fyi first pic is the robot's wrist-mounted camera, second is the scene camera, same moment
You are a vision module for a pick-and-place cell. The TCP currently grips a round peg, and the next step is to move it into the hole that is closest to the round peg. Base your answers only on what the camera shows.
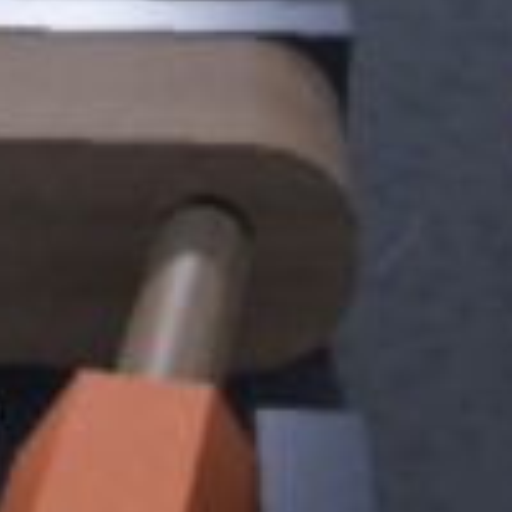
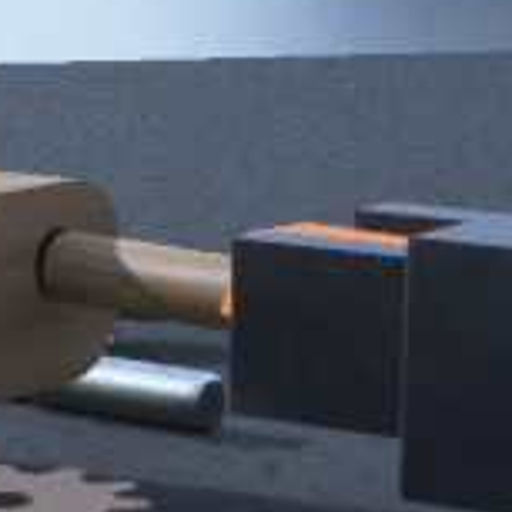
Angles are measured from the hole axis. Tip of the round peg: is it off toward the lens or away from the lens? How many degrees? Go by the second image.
Away from the lens, 8.1°

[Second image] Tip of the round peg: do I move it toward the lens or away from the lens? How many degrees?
Toward the lens, 8.1°

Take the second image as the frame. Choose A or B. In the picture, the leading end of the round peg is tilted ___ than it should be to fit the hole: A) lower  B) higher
B

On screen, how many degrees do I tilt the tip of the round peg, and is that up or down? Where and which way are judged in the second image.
2.0°, down

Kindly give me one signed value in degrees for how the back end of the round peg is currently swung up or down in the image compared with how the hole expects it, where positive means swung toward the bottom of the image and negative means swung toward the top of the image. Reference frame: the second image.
+2.0°
